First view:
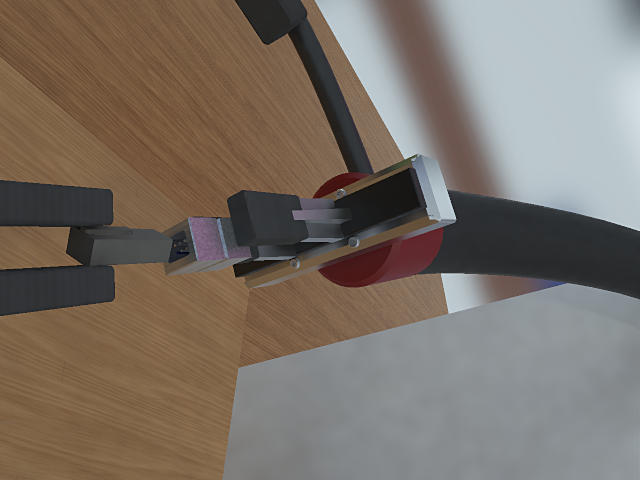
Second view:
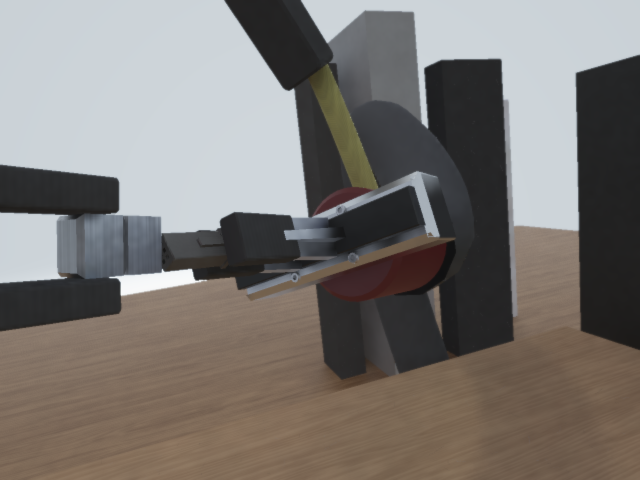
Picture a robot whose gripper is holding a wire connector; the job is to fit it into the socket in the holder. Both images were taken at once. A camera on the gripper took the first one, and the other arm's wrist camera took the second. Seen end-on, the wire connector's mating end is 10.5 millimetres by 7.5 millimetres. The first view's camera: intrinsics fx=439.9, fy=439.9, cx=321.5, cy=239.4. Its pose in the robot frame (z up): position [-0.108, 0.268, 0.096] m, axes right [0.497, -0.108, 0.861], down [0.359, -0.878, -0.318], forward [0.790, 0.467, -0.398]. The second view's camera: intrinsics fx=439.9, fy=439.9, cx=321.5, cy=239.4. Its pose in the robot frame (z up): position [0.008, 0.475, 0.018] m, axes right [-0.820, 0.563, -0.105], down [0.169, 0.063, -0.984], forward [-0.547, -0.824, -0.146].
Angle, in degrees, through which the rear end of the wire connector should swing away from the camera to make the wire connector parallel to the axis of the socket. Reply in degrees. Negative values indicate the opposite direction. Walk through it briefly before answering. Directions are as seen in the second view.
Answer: Tip at (162,252)
20 mm back along its center line: (213,249)
If it were straight, that would be at (213,251)
The difference has a component of 0.4 px towards the camera
At about 1.91 px/mm, that's 0.4 / 1.91 = 0.2 mm
Its rear end leans asin(0.2 / 20) = 1° that way, so its tip points away from the camera
=> 1

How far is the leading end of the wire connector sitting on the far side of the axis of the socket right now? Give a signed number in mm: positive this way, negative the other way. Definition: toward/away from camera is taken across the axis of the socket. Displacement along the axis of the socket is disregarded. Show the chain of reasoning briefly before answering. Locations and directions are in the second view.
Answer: The second view: tip at (162,252), socket at (149,245)
The first view: tip at (160,245), socket at (176,247)
Let g be the gap along the axis, d the offset away from the second view's camera, and s the offset downward in the second view
s ≈ 2.5 mm
In the second view it looks 3.8 mm out along the axis: 0.84 g - 0.54 d + 0.01 s = 3.8
In the first view it looks -0.7 mm across the axis (down is positive): 0.97 d + 0.26 s = -0.7
Solving: g = 3.6 mm, d = -1.4 mm
=> -1.4

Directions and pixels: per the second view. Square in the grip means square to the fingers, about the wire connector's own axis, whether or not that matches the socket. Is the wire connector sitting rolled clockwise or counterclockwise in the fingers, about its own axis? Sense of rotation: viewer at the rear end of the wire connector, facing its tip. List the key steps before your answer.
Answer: Across its tip, its midline runs from (156,239) to (169,266)
Square in the fingers, that would run from (158,236) to (166,269)
So it's rolled about 20° clockwise
=> clockwise

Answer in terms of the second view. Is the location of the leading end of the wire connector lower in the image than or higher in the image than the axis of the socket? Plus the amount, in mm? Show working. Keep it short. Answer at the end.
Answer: Tip at (162,252), socket at (149,245)
Gap along the axis ≈ 3.6 mm
Pushed straight in, it lands at (152,253)
Its miss has a component of 8.1 px down in the image
Scale that way ≈ 3.27 px/mm
Offset = 8.1 / 3.27 = 2.5 mm
=> lower, 2.5 mm

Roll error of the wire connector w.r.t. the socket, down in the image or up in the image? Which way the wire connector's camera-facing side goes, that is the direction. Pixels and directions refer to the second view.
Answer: up

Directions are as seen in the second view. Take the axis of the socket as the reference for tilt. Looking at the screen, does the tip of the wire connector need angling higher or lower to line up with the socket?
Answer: Higher

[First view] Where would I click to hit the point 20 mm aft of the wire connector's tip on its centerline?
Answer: (96,246)

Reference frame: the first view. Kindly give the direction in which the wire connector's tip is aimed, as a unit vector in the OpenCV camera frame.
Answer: [0.55, 0.00, 0.84]

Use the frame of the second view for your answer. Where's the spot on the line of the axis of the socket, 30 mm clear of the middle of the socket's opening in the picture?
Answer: (224,243)

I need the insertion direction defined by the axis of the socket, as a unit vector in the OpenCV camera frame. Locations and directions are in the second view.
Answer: [-0.59, 0.01, -0.81]

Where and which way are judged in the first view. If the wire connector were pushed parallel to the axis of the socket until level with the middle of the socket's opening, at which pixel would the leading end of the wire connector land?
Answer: (170,245)
